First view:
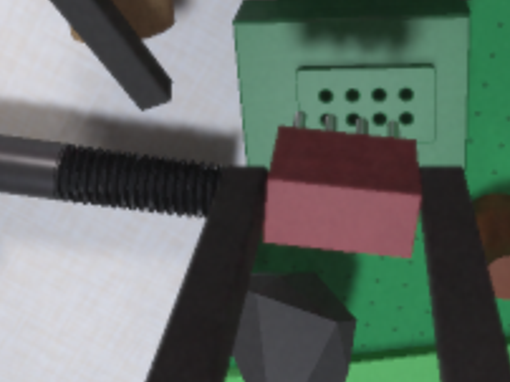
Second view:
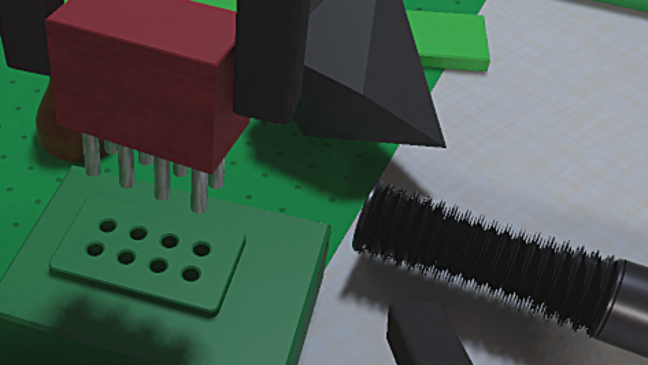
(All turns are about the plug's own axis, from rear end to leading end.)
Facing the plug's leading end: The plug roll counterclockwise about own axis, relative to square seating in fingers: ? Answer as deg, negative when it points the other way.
7.2
